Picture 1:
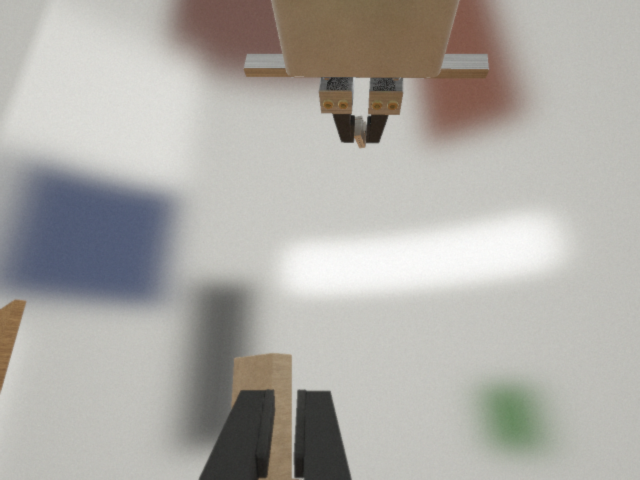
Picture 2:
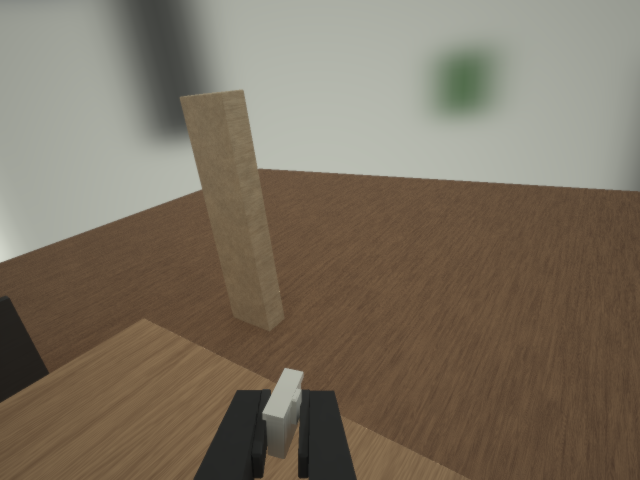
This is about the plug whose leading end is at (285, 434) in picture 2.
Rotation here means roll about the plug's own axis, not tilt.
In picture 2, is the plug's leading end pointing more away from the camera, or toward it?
away
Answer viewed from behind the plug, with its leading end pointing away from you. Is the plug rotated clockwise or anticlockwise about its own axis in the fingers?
clockwise
